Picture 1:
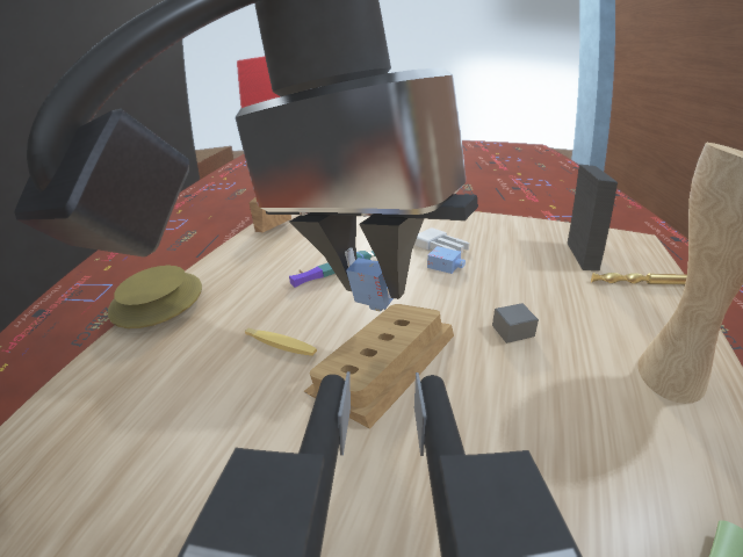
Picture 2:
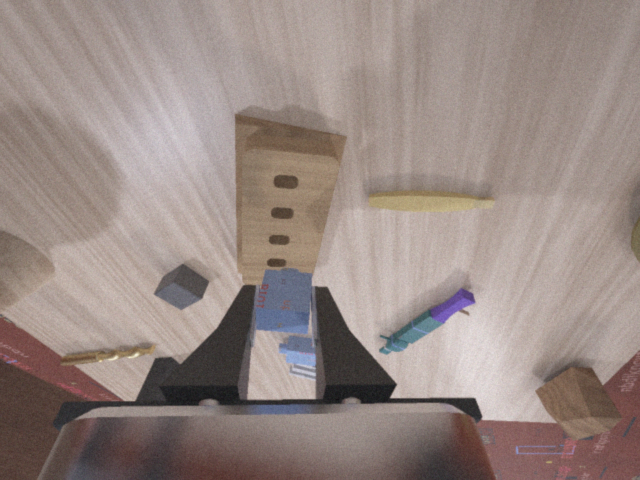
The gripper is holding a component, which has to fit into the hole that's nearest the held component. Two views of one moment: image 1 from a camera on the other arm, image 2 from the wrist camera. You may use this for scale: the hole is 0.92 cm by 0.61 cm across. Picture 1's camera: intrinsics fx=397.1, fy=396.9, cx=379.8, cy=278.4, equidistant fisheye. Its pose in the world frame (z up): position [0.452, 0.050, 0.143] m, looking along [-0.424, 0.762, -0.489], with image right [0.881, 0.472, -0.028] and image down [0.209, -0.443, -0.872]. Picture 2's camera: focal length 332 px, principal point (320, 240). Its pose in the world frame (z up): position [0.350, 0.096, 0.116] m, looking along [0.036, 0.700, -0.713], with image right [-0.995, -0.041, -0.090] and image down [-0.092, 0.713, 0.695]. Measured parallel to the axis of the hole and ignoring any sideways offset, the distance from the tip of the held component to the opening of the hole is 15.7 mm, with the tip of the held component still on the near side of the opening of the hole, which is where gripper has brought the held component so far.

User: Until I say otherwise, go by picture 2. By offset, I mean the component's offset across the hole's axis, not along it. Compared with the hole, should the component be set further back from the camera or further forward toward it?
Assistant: Further forward

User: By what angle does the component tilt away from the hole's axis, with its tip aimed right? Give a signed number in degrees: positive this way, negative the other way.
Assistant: 7

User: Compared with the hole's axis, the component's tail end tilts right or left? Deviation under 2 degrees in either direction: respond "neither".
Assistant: left

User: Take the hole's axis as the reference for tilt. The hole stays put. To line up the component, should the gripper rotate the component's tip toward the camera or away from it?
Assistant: Rotate the tip 12° toward the camera.
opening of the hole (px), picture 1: (386, 337)
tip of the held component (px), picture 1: (377, 307)
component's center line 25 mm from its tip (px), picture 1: (368, 269)
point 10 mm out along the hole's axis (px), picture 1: (382, 320)
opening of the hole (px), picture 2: (279, 239)
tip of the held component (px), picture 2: (289, 272)
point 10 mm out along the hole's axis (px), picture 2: (279, 257)
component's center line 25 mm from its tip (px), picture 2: (282, 318)
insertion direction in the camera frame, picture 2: [-0.09, -0.72, 0.69]
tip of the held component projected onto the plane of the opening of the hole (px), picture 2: (288, 244)
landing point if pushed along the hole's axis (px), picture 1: (382, 333)
